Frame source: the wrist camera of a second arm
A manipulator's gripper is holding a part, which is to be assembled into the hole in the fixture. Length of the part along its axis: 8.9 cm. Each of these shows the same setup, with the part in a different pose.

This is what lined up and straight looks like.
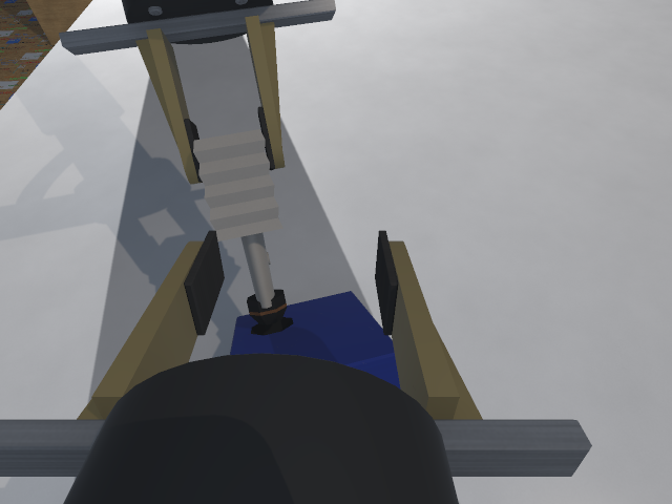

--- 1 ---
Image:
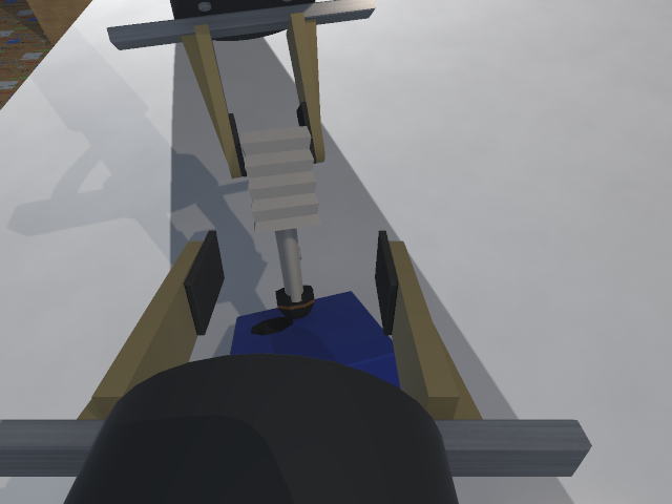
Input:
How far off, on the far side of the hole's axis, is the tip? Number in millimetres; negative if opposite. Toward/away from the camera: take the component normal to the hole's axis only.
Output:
0.4

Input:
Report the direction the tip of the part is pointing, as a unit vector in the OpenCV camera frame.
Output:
[0.12, 0.98, 0.18]

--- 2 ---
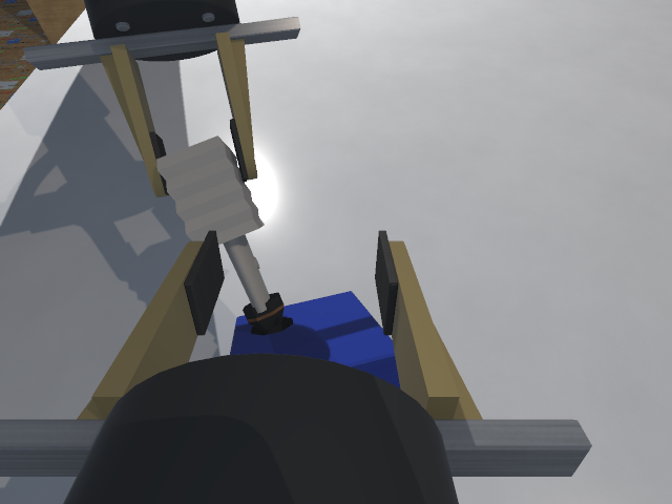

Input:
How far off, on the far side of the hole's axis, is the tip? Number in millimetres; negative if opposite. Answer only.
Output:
-3.1

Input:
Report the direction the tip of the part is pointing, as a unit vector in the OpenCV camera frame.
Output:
[0.37, 0.92, 0.13]

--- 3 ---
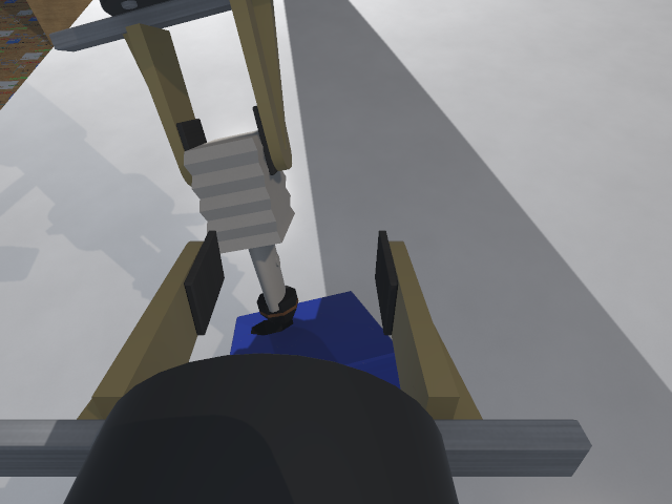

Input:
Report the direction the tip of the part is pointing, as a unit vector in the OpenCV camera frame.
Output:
[0.20, 0.91, 0.36]

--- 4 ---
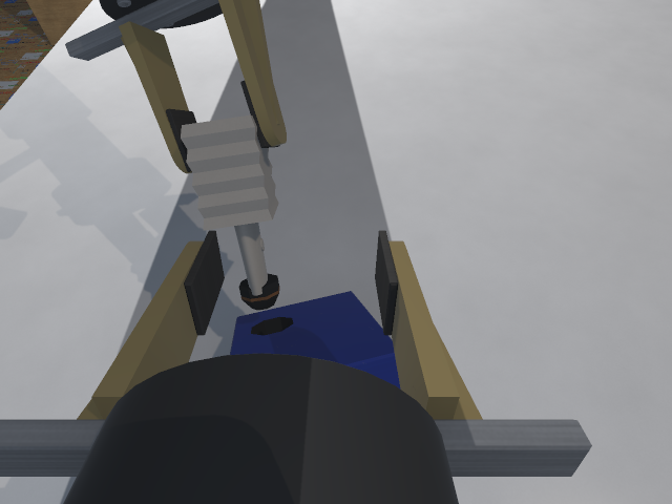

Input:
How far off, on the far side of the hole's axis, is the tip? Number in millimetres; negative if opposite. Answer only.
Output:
2.7

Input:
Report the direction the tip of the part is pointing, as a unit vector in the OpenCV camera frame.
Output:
[0.14, 0.95, 0.29]

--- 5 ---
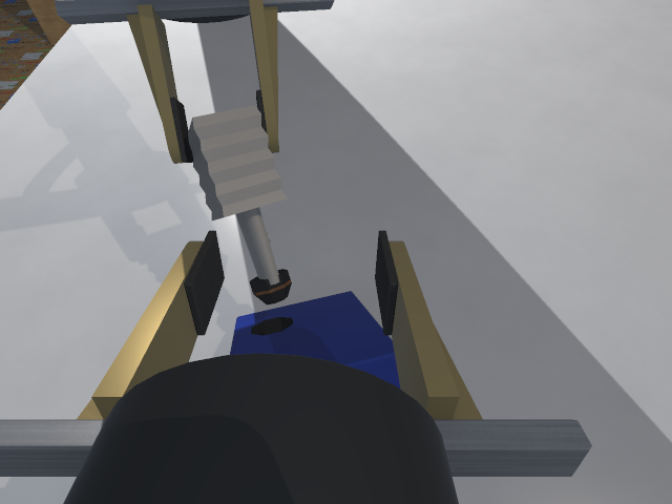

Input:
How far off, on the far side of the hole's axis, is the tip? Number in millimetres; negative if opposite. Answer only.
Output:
0.1

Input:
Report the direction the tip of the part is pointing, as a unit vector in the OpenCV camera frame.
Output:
[0.28, 0.95, 0.15]

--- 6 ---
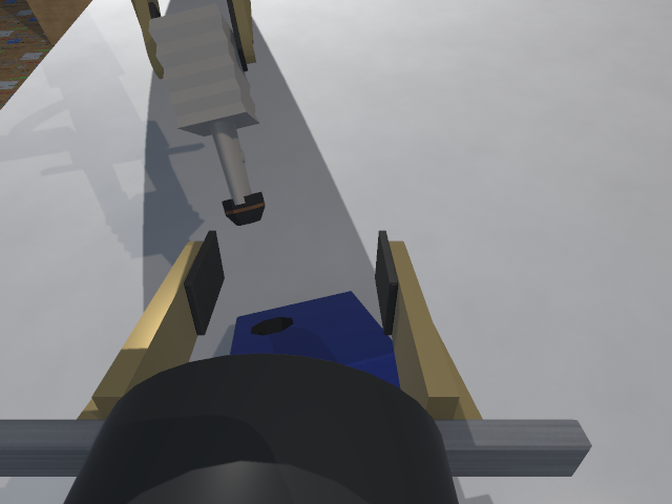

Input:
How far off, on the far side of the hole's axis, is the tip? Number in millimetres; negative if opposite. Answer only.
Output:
3.2

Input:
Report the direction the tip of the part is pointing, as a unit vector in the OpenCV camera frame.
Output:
[0.22, 0.96, 0.19]

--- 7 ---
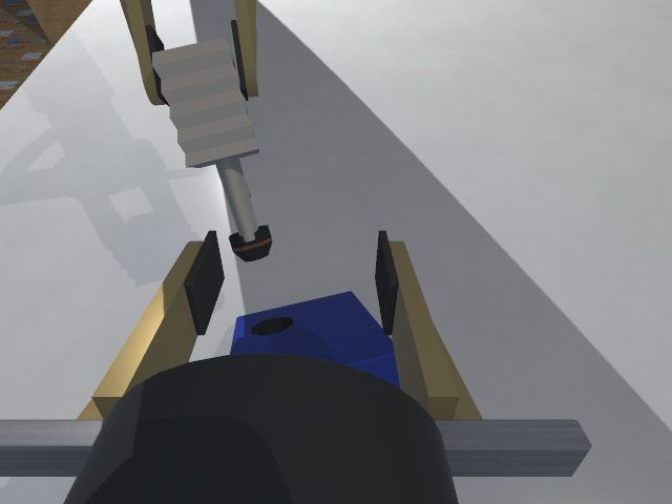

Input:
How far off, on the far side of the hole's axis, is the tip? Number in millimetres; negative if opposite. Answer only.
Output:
-6.4

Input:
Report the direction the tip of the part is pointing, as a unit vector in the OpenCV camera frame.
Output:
[0.24, 0.94, 0.22]
